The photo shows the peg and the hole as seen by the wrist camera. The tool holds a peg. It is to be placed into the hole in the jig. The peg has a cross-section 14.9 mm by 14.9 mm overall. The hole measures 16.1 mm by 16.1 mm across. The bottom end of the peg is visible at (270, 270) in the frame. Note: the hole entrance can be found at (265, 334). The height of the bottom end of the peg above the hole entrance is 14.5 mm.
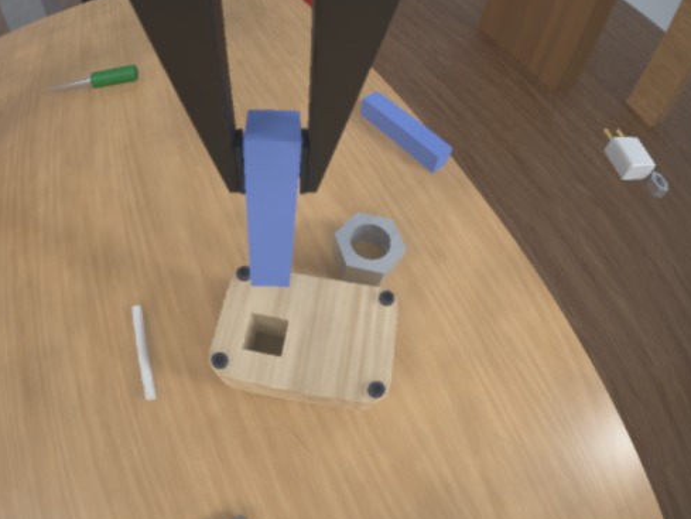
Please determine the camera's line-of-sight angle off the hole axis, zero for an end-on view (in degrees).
18°
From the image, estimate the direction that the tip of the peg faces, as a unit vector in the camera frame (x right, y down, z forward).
[-0.04, 0.67, 0.74]
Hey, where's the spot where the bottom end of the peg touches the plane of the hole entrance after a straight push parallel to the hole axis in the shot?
(272, 285)
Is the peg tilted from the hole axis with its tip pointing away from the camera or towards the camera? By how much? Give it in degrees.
Towards, 7°
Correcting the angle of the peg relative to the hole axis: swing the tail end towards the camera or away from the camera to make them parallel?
Towards
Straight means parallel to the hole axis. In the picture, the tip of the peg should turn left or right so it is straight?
right
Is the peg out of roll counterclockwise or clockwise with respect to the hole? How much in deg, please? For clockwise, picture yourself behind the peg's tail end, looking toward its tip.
Counterclockwise, 11°
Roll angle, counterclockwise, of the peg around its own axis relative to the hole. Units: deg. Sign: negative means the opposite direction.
11
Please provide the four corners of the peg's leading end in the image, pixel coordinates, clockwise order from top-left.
(252, 255), (289, 256), (289, 286), (250, 285)
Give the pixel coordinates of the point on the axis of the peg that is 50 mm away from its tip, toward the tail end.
(272, 175)
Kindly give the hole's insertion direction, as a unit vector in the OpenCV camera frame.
[0.00, 0.57, 0.82]
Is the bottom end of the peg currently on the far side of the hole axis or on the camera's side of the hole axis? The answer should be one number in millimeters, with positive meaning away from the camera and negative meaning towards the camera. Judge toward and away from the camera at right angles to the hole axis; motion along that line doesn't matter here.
21.1
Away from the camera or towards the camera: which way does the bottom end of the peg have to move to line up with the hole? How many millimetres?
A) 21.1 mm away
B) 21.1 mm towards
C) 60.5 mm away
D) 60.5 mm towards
B
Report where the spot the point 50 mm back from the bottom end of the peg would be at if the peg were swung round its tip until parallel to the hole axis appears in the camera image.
(263, 192)
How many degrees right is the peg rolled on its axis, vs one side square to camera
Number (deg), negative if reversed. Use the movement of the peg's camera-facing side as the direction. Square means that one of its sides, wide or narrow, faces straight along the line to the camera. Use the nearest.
-1
